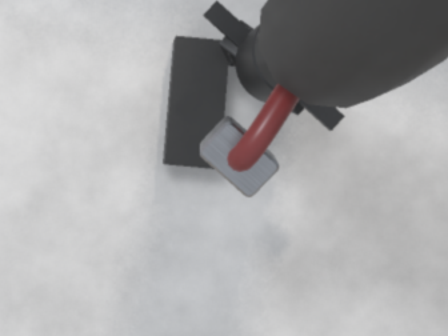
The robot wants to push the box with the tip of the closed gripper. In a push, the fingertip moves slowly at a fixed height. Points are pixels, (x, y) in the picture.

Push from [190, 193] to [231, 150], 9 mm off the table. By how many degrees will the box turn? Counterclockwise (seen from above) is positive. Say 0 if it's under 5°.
28
